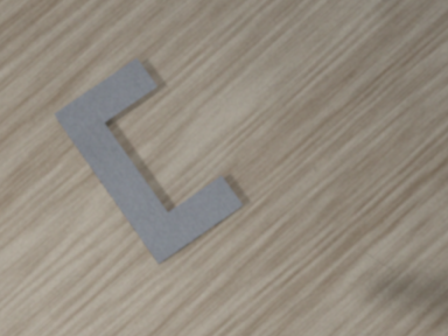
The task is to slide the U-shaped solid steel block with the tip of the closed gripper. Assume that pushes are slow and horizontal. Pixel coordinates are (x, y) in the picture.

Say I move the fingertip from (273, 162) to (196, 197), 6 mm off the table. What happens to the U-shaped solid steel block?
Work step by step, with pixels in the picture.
In the picture, it goes mostly left.
The center of mass is at (138, 168).
The push's line passes below the center of mass.
Pushing left, below the center of mass, turns it clockwise.
Answer: It slides, and turns clockwise by about 15° (seen from above).
